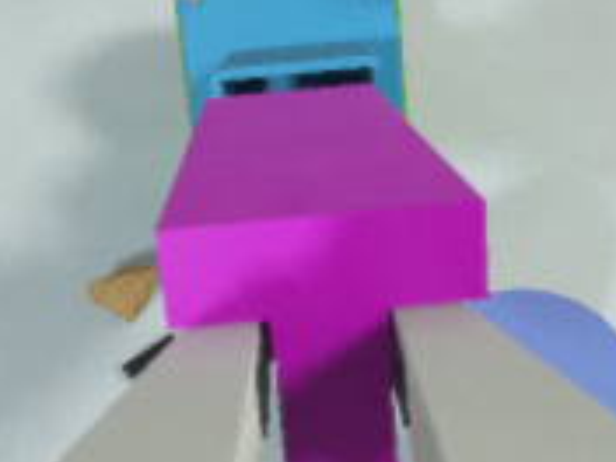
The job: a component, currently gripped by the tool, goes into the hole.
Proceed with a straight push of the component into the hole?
Not yet. Swing the component's back end 2 degrees left, pivoting on its tip. Shift the component 2 mm right. Then slide it straight in.
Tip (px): (295, 171)
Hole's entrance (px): (303, 147)
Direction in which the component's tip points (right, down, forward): [-0.05, -0.26, 0.96]
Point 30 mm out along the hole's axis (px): (304, 167)

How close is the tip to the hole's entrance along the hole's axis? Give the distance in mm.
Hard to tell when looking along the axis: roughly 30 to 60 mm. A side view would settle it.
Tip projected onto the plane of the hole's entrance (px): (295, 148)
